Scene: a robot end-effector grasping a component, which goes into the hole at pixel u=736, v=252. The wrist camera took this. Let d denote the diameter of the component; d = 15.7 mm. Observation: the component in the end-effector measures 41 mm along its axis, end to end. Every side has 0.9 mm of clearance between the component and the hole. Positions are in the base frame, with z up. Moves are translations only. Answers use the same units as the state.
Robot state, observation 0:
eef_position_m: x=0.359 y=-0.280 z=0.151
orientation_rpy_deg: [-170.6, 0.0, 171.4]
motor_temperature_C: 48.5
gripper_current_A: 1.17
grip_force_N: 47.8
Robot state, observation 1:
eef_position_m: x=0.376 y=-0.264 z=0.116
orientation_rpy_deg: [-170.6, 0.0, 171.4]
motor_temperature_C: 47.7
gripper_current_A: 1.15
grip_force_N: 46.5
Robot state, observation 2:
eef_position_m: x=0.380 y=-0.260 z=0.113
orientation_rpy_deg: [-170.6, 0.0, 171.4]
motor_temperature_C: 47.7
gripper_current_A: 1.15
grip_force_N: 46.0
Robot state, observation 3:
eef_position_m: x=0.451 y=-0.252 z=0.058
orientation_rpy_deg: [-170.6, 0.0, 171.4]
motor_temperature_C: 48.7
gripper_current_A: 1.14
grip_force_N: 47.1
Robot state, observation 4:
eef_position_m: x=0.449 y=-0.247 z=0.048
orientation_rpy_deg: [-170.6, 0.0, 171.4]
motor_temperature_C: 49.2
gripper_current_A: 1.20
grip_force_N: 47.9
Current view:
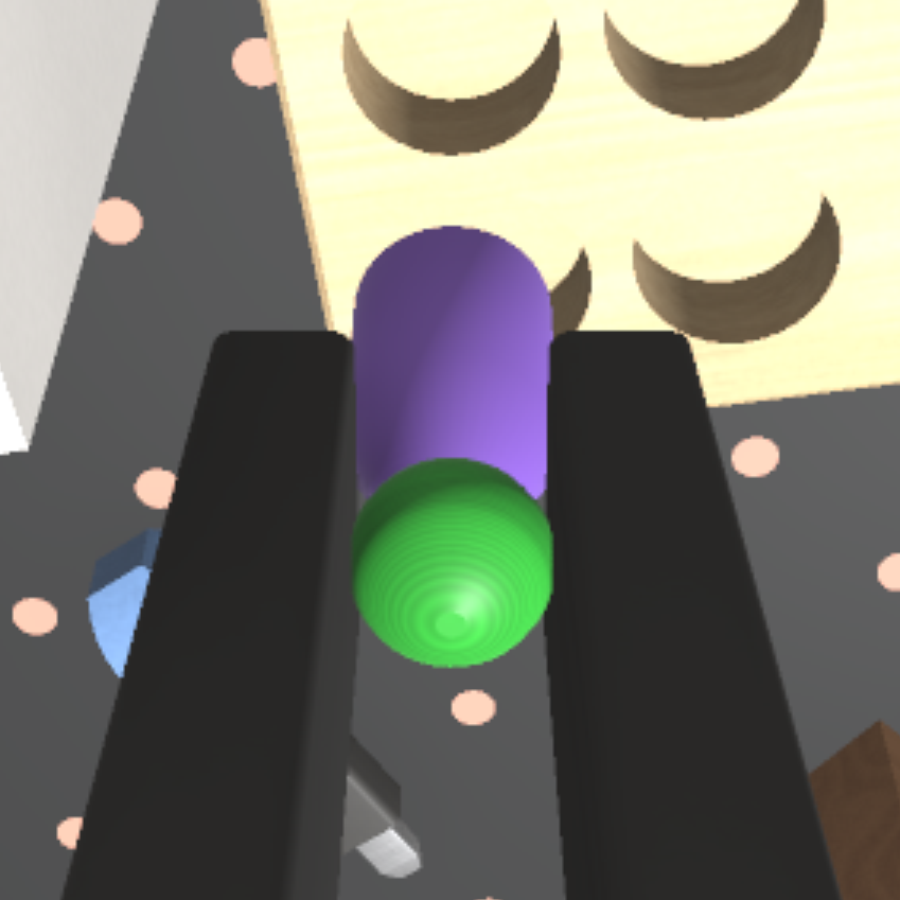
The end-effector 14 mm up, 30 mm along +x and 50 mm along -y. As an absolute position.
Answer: x=0.479 y=-0.297 z=0.062

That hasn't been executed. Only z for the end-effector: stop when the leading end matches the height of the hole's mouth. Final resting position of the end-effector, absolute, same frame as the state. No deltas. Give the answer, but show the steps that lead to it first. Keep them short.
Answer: Now at x=0.449 y=-0.247 z=0.048
Move by x=0.000 y=0.000 z=-0.012
x: 0.449 + 0.000 = 0.449
y: -0.247 + 0.000 = -0.247
z: 0.048 - 0.012 = 0.036
Answer: x=0.449 y=-0.247 z=0.036

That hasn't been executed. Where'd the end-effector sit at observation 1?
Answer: x=0.376 y=-0.264 z=0.116
